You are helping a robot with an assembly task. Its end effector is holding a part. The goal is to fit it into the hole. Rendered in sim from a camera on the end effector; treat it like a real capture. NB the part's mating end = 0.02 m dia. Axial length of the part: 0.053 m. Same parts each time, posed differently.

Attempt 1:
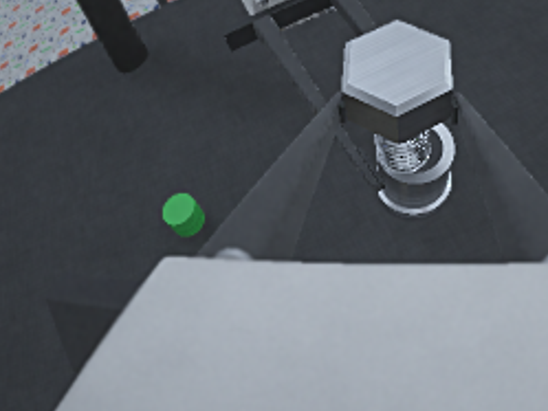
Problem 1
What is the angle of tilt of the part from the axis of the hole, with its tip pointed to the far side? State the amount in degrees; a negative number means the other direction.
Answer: -2
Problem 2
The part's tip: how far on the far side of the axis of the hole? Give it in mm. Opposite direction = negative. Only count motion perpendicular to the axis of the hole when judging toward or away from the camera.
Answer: -2.1
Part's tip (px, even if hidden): (403, 151)
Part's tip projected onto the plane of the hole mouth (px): (403, 152)

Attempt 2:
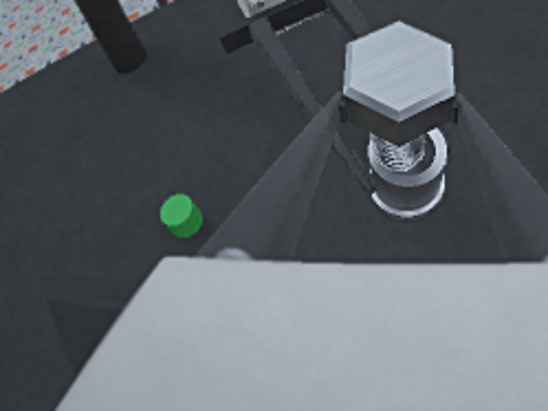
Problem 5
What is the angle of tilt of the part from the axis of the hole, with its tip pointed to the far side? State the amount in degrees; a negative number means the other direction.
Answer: 0
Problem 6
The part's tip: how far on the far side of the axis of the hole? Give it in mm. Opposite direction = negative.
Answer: -0.2
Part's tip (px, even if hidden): (398, 148)
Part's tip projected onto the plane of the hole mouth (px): (398, 150)

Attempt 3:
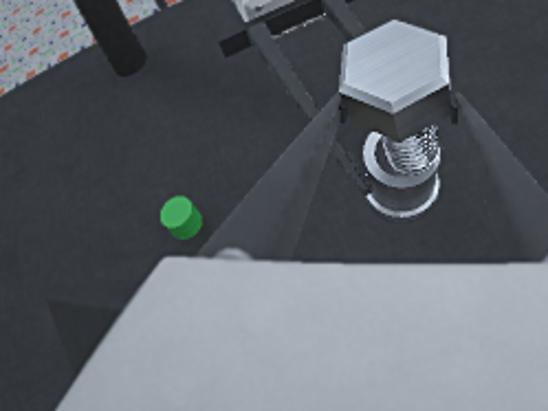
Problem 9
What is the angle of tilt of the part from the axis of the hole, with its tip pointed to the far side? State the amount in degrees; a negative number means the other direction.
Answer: -4
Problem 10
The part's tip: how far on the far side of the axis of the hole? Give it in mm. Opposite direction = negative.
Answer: -3.4
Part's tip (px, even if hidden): (413, 152)
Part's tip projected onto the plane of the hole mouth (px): (412, 160)

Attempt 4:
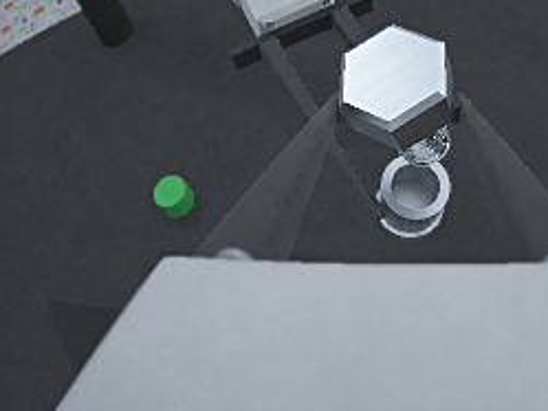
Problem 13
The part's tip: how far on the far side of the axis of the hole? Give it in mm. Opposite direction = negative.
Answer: 6.3
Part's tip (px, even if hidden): (424, 143)
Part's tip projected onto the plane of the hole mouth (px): (416, 171)

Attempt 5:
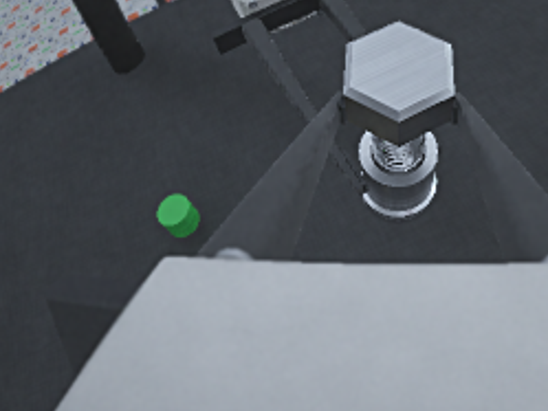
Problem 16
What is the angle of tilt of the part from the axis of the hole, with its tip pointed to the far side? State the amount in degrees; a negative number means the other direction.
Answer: 0
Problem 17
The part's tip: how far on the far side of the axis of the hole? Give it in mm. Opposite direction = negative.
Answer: 0.0
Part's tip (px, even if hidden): (398, 148)
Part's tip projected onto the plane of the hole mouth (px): (398, 150)

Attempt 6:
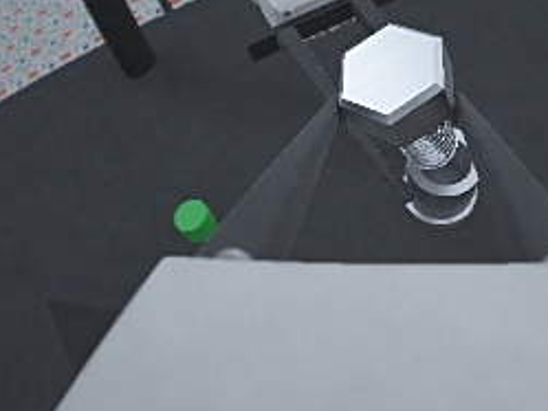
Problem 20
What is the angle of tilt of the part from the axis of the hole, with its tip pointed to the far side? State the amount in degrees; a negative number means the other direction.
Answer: 4
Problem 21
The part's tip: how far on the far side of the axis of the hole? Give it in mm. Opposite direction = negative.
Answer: 0.9
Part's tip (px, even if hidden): (431, 146)
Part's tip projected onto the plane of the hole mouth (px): (430, 155)

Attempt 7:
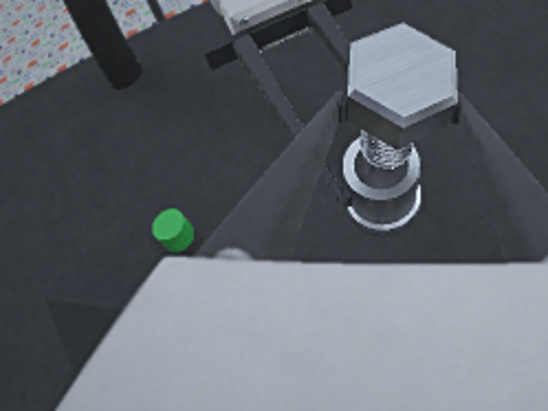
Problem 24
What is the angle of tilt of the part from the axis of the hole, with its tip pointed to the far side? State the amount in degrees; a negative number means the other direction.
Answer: 5
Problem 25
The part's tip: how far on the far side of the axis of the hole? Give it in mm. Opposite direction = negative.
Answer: 4.1
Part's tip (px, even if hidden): (385, 145)
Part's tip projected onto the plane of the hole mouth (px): (386, 154)
